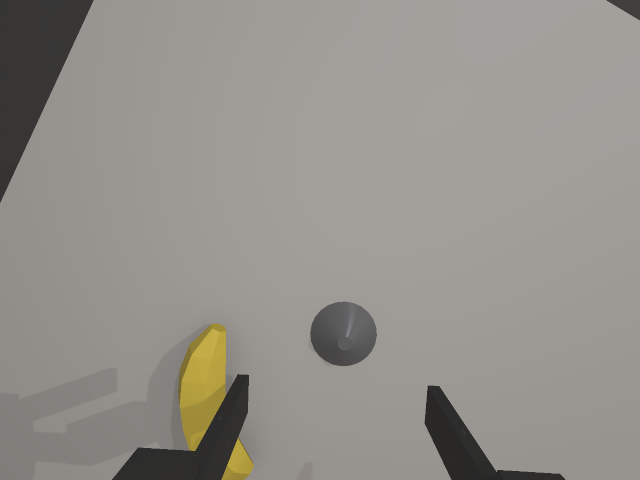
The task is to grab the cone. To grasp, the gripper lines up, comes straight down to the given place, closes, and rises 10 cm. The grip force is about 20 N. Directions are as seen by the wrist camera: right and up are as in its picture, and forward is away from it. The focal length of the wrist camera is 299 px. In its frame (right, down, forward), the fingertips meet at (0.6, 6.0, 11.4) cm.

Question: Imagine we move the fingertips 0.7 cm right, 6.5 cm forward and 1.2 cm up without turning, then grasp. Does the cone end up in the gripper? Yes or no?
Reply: No

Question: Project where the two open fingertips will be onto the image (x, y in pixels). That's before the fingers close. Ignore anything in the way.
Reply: (287, 316) and (398, 322)

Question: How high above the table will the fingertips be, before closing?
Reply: 0.9 cm

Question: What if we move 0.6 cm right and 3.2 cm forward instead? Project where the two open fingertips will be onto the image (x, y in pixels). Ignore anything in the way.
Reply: (276, 359) and (413, 367)

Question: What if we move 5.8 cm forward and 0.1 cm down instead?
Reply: (273, 342) and (389, 349)

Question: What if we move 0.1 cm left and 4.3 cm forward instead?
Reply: (267, 350) and (395, 358)

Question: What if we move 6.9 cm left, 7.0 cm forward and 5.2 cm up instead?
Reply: (164, 249) and (272, 254)
